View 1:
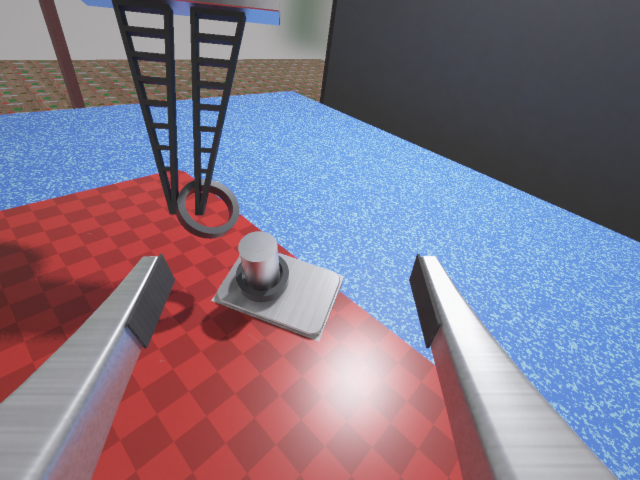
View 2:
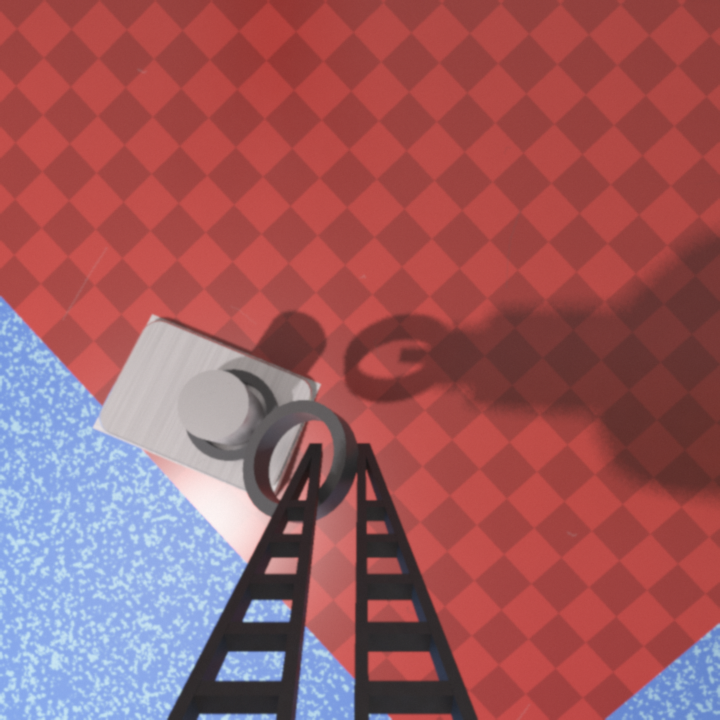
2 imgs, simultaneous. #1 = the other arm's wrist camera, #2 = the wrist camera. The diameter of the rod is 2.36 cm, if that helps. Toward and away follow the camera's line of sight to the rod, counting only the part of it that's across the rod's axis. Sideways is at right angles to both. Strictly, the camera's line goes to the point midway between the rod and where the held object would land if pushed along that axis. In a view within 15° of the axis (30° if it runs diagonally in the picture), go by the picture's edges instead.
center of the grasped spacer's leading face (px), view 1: [206, 211]
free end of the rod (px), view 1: [257, 246]
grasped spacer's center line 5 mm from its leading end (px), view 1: [208, 208]
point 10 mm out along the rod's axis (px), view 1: [256, 235]
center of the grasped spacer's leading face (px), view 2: [306, 463]
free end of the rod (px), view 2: [213, 404]
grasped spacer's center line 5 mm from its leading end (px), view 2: [298, 459]
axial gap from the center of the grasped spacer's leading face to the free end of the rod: 9.4 mm
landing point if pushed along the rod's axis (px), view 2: [308, 463]
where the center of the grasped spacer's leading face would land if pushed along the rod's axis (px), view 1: [210, 221]

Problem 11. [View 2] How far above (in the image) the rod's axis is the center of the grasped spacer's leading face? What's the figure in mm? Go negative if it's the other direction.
-19.6

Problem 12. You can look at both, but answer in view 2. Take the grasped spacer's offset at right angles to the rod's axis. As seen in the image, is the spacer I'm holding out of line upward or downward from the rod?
downward

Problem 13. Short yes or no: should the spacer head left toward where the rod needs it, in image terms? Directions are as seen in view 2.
Yes

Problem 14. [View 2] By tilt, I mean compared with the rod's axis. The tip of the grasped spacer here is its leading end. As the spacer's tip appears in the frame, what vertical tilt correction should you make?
Tip tilted up

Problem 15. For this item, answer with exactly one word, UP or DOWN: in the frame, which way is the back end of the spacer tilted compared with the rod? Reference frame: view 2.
UP
